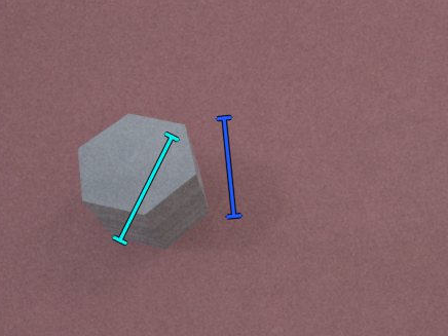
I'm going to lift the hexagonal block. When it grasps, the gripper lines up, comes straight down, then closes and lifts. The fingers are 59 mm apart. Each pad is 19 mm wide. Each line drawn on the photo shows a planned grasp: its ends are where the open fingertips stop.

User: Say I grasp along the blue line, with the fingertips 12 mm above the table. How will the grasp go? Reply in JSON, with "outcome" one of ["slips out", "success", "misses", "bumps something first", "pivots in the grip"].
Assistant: {"outcome": "misses"}
